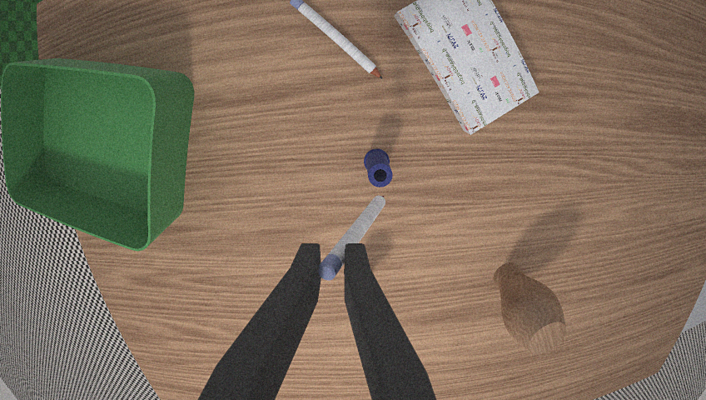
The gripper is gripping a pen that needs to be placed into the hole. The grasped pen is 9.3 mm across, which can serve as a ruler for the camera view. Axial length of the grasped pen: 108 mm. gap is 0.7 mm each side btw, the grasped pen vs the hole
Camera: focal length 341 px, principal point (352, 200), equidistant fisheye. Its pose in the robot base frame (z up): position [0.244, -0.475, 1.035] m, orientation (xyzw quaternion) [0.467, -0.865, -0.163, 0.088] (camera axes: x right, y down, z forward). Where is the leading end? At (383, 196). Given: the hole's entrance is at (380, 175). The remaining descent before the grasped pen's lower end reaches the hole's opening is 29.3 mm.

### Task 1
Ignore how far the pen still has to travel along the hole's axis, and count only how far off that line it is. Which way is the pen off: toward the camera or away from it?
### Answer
Away from the camera, 6.7 mm.
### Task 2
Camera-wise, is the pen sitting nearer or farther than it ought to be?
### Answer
farther
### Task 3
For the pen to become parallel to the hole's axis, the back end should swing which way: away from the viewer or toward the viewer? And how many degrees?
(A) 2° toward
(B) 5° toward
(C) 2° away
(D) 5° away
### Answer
D
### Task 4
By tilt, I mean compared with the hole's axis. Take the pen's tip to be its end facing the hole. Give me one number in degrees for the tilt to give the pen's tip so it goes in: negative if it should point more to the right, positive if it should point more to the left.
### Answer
+18°
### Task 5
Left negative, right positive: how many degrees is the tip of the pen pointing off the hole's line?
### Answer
18°
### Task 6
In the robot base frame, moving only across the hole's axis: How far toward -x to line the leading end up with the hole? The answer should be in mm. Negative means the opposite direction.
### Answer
-5.9
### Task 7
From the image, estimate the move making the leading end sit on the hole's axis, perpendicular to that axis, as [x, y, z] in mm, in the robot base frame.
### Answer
[5.9, -3.7, 0.0]
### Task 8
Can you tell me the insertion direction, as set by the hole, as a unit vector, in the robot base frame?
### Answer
[0.00, 0.00, -1.00]
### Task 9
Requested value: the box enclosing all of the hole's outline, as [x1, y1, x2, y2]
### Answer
[373, 169, 386, 181]
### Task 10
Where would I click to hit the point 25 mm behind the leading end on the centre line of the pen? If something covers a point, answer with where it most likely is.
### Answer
(374, 208)
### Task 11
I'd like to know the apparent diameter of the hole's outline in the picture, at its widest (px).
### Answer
13 px
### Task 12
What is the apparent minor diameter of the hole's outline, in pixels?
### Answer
12 px
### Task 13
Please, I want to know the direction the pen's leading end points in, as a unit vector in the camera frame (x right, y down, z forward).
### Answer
[0.33, -0.34, 0.88]
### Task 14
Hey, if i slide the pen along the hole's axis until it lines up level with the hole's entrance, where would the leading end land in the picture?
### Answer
(380, 183)
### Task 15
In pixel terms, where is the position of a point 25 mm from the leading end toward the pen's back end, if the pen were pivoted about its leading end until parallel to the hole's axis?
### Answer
(386, 209)
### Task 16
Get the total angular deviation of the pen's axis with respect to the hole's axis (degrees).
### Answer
19°
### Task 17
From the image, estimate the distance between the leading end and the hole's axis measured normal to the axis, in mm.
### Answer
6.9 mm
